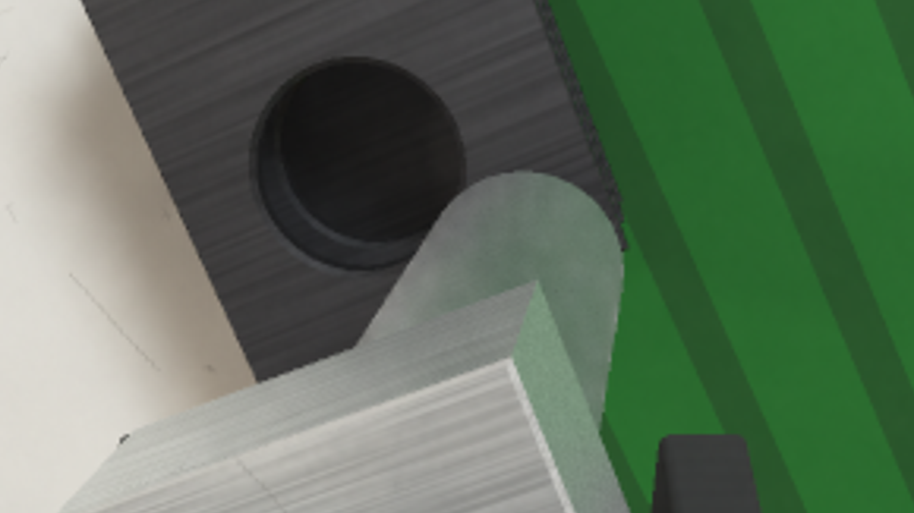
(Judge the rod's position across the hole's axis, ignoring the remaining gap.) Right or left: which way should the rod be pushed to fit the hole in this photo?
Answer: It should be pushed to the left.

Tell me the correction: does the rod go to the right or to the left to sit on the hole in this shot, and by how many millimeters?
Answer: To the left, 25 millimeters

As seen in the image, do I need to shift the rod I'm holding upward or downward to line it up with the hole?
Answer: upward

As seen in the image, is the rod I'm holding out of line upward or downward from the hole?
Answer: downward

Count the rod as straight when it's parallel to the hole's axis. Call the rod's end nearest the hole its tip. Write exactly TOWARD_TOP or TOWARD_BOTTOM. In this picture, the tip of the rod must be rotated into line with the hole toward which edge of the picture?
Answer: TOWARD_BOTTOM

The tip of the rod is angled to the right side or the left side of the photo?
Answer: It is angled to the right side.

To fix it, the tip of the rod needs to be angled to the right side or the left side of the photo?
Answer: It needs to be angled to the left side.

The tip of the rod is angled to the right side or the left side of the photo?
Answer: It is angled to the right side.
